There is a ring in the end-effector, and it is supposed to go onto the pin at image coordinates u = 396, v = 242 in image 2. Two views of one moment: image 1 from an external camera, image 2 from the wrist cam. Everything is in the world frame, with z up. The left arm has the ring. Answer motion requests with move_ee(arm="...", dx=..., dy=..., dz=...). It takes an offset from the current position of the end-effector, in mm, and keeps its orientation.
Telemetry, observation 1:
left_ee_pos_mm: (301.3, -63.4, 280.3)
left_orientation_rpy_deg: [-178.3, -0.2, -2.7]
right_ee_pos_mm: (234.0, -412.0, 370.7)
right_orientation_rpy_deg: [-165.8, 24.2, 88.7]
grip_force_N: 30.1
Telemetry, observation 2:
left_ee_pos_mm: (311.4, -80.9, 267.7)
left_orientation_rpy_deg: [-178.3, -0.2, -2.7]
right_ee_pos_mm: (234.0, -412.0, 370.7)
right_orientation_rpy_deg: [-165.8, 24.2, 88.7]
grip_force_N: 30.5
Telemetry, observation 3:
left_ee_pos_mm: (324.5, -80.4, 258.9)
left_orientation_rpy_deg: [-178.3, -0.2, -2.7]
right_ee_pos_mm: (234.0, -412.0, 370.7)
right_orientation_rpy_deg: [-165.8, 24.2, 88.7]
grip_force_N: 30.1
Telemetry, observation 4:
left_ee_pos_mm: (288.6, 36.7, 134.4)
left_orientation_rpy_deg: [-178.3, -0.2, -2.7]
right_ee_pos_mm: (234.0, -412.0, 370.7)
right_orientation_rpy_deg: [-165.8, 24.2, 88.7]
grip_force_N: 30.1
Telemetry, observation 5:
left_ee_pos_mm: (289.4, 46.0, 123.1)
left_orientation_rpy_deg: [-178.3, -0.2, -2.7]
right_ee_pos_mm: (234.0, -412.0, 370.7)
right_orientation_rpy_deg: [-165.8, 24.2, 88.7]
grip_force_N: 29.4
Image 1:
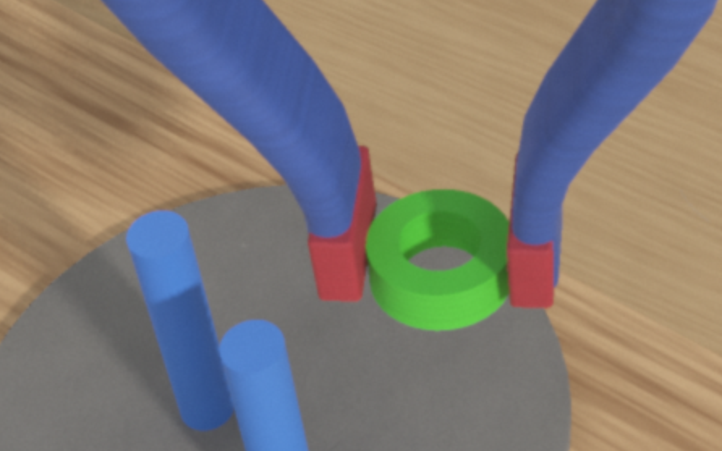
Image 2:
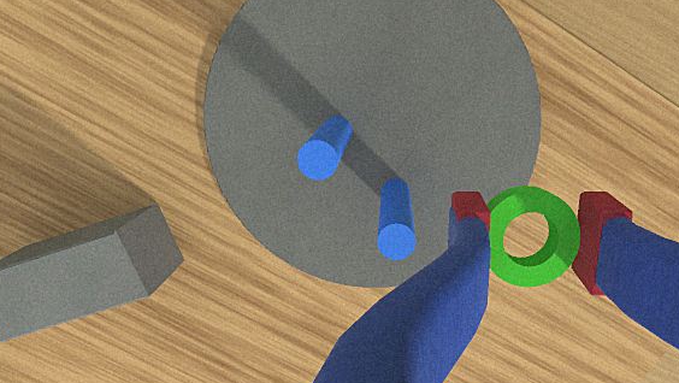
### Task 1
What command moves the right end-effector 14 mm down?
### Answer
move_ee(arm="right", dx=0.0, dy=0.0, dz=-14.0)

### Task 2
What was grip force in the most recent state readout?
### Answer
29.4 N
